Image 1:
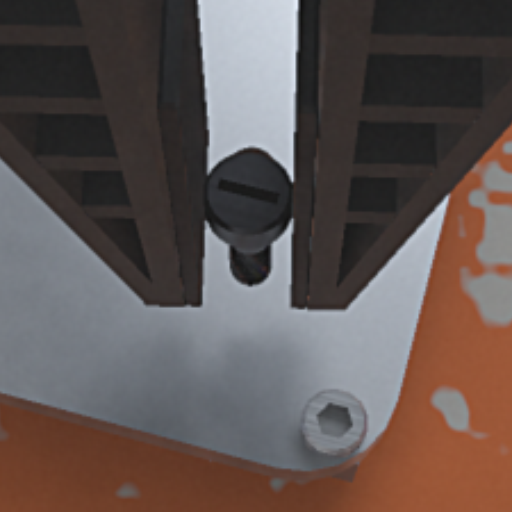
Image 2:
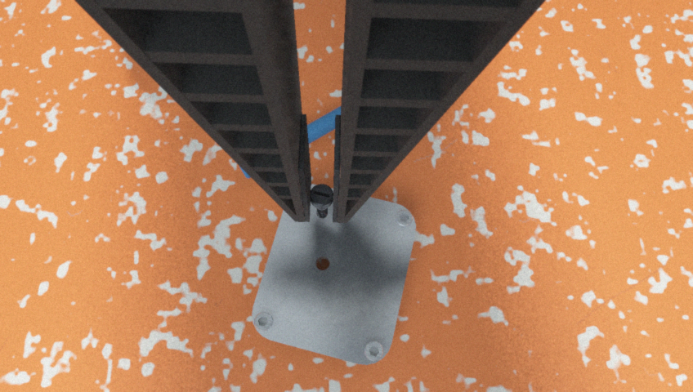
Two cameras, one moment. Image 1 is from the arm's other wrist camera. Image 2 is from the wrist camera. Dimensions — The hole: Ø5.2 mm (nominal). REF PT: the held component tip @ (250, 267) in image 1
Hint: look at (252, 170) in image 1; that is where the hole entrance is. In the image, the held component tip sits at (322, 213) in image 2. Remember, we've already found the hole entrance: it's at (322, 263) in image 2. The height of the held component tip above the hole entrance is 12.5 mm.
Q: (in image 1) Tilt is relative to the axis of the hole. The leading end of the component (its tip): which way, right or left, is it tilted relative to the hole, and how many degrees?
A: Right, 3°
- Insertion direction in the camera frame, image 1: [-0.09, 0.39, 0.92]
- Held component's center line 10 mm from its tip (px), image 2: (321, 204)
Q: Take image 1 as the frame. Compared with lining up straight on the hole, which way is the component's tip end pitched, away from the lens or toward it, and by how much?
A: Away from the lens, 2°
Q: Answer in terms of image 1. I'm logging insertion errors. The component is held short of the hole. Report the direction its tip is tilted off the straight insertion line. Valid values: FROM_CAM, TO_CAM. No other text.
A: FROM_CAM
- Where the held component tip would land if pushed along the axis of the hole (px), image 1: (245, 312)
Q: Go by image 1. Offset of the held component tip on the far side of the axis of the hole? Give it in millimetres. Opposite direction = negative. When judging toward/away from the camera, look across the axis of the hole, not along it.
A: -16
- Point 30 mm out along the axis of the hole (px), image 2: (316, 245)
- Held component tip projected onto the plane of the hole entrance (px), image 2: (324, 223)
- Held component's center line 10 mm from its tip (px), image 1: (249, 229)
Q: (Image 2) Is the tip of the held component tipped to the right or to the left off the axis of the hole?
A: Left
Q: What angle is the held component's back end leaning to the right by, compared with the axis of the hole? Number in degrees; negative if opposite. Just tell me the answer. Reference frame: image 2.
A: 3
